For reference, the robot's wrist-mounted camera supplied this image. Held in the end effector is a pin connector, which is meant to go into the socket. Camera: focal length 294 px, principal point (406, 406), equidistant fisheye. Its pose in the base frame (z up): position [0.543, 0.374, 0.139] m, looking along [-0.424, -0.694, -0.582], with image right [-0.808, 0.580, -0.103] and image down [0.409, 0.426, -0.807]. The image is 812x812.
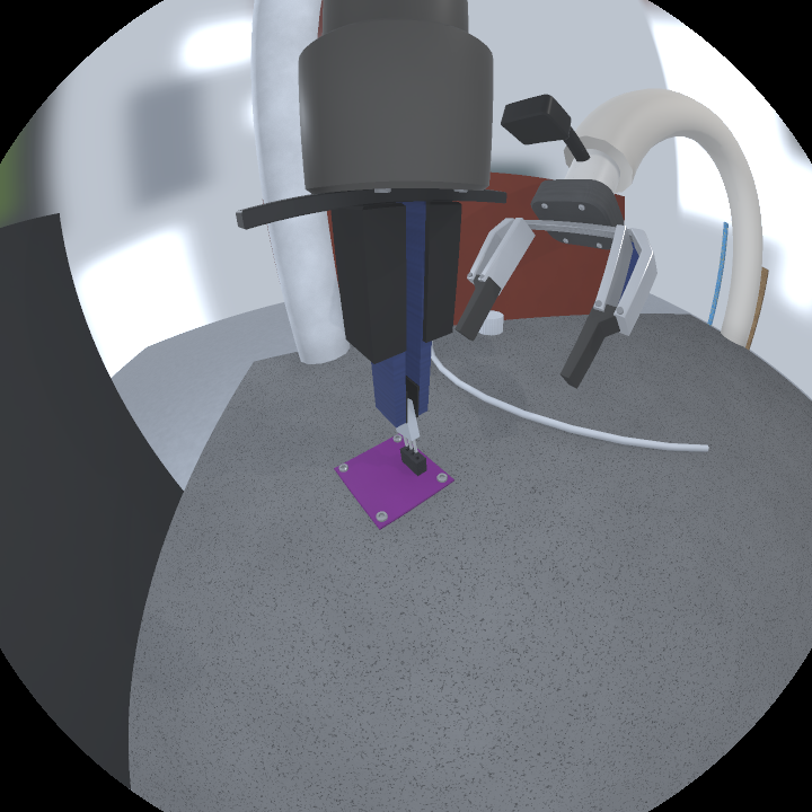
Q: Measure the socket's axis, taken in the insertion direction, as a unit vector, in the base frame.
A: [0.00, 0.00, -1.00]
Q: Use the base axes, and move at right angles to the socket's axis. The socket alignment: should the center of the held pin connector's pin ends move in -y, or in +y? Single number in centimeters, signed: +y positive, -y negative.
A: 0.1
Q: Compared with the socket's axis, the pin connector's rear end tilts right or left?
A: left
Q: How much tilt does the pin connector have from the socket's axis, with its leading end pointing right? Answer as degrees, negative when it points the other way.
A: 5
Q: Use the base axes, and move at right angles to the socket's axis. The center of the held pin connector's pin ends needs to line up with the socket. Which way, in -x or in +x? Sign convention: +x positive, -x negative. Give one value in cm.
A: 0.0
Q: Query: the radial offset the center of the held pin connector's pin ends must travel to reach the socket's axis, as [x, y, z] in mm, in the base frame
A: [0.0, 0.8, 0.0]
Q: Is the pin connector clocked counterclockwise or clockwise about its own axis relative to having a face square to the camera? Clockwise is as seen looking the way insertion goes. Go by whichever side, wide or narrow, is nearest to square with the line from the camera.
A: counterclockwise
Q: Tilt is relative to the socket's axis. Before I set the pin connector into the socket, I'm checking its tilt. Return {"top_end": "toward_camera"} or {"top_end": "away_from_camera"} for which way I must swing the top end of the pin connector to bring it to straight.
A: {"top_end": "toward_camera"}
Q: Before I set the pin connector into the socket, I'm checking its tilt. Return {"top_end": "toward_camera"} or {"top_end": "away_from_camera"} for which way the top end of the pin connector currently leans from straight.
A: {"top_end": "away_from_camera"}
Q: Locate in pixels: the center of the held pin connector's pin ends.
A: (411, 448)
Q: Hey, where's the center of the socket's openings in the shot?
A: (412, 453)
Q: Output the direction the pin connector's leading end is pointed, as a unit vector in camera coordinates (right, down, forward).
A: [0.20, 0.87, 0.45]
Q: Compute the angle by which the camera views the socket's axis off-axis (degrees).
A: 45
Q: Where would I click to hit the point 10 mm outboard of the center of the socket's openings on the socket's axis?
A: (411, 441)
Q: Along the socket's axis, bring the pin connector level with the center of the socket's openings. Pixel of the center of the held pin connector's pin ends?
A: (412, 452)
